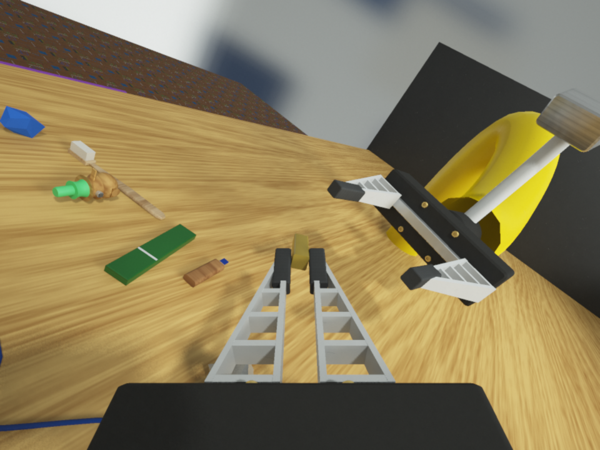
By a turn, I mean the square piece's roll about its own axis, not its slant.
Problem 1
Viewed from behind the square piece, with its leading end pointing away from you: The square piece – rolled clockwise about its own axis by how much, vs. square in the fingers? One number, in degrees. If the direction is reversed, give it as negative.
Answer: 13
